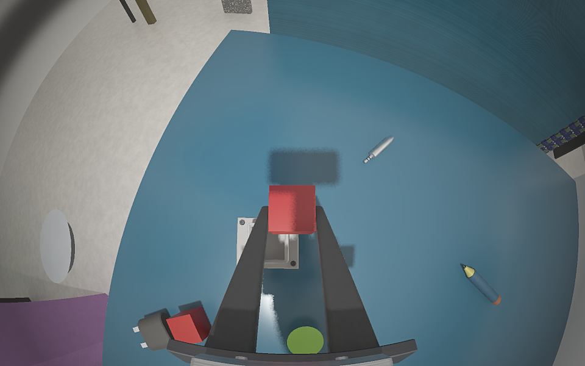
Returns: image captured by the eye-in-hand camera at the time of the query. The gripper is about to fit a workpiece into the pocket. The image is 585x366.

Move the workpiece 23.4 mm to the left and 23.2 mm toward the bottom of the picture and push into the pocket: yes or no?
Yes. It's already straight, so go ahead.
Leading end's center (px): (292, 215)
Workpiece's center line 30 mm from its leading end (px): (292, 209)
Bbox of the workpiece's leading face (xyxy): [272, 196, 311, 234]
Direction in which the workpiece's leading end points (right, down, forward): [0.00, 0.27, 0.96]
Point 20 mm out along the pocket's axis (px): (264, 243)
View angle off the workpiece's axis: 8°
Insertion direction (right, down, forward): [0.00, 0.27, 0.96]
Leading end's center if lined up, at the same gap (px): (263, 243)
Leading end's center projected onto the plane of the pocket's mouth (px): (292, 219)
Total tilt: 0°
